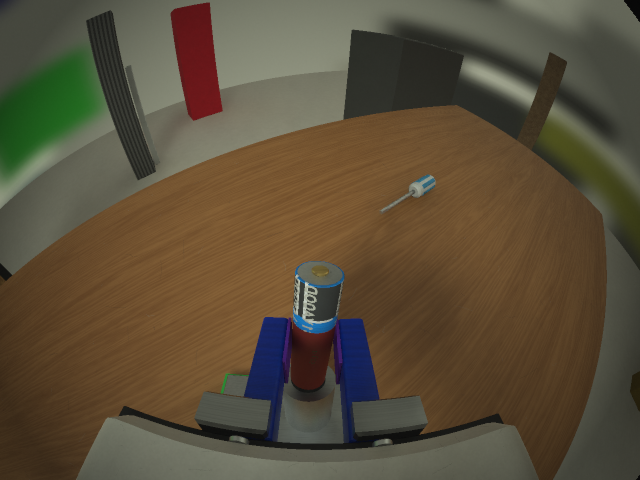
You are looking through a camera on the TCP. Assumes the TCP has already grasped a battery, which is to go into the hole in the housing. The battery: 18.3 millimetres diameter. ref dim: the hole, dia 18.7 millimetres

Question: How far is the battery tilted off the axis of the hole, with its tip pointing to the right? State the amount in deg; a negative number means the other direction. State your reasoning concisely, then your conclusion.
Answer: Tip at [307, 375]
50 mm back along its center line: [316, 304]
If it were straight, that would be at [308, 301]
The difference has a component of 8.3 px to the right
At about 2.5 px/mm, that's 8.3 / 2.5 = 3.3 mm
Its rear end leans asin(3.3 / 50) = 4° that way, so its tip points to the left
Answer: -4

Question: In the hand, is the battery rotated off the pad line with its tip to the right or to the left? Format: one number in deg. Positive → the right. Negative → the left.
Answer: -4

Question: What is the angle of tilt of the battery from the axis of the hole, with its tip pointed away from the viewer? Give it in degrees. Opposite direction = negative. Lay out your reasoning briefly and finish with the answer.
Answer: If it were straight, the battery would be seen about 37° from end-on
It's seen about 35° from end-on
Its rear end leans 37 - 35 = 2° toward the viewer, so its tip points away from the viewer
Answer: 2
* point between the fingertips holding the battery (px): [313, 330]
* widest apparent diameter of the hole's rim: 34 px
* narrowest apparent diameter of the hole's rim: 26 px
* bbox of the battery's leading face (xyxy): [290, 362, 325, 390]
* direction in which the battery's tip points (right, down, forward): [-0.08, 0.90, 0.44]
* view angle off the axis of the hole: 36°
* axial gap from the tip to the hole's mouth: 5.1 mm
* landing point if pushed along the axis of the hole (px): [307, 381]
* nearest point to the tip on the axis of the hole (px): [308, 373]
